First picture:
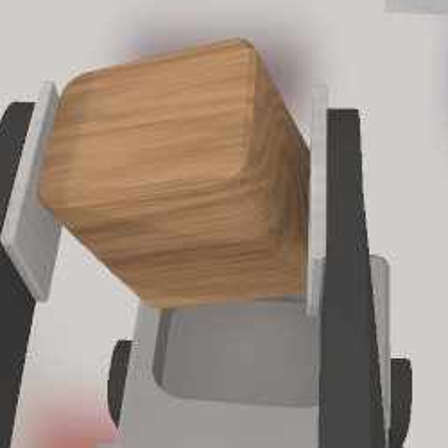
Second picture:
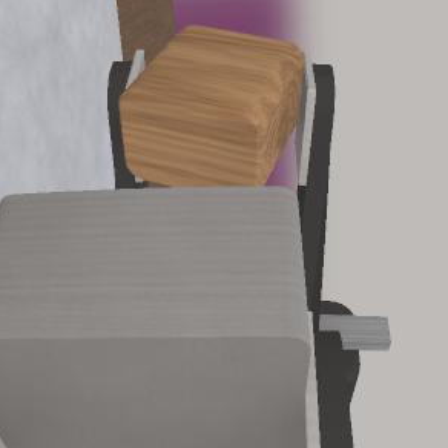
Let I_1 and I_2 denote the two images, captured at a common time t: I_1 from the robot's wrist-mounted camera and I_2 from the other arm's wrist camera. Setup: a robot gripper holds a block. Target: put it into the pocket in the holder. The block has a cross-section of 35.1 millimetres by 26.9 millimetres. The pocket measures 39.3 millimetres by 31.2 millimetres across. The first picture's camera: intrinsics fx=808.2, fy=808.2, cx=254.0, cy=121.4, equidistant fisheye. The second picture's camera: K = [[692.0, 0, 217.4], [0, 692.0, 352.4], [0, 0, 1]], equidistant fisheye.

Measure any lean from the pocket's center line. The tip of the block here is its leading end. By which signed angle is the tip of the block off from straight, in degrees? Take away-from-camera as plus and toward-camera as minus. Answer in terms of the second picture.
+3°

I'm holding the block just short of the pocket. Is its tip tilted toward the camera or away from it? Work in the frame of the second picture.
Away from the camera.
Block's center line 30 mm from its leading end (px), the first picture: (161, 144)
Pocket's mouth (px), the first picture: (247, 336)
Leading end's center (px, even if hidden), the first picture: (233, 238)

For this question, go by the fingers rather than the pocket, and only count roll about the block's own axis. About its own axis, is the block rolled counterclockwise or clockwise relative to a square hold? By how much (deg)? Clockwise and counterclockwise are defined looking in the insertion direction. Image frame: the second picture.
0°

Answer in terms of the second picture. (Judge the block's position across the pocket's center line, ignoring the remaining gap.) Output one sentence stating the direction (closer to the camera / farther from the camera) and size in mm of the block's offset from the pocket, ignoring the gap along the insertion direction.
The block is 5 mm closer to the camera.

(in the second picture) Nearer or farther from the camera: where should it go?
farther
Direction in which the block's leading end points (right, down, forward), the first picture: [0.35, 0.59, 0.73]

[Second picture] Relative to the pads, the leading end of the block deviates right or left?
Left
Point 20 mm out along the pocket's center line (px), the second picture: (175, 205)

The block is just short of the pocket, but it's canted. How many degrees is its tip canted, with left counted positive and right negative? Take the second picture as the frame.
+20°

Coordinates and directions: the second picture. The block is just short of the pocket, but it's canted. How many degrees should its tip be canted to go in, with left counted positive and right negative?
-20°
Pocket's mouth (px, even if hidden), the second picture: (168, 270)
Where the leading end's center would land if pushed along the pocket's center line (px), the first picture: (239, 313)
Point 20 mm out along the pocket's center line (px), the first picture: (245, 297)
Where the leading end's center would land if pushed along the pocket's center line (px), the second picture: (178, 252)
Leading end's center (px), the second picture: (187, 149)
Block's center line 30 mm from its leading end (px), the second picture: (232, 86)

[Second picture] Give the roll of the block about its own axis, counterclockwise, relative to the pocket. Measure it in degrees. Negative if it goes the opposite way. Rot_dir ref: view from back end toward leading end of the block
2
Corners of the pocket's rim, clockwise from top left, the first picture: (167, 265), (341, 277), (335, 410), (147, 395)

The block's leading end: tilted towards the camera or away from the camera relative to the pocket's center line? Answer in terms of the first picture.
Towards
